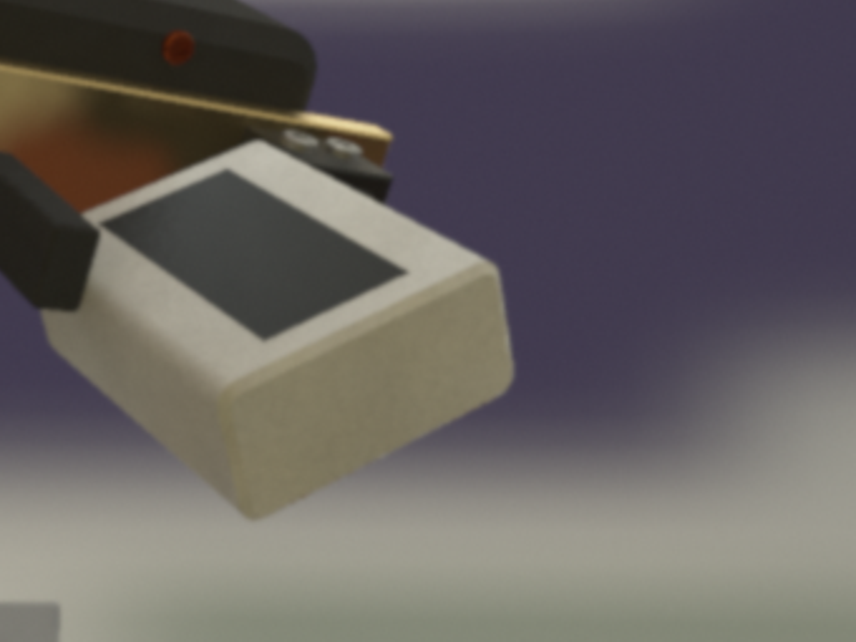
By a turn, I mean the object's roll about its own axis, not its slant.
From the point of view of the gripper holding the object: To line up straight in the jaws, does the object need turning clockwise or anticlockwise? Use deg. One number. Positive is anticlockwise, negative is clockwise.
+30
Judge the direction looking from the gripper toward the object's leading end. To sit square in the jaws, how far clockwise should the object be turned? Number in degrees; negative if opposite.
-30
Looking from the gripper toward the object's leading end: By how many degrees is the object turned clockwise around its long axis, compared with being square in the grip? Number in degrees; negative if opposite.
+30
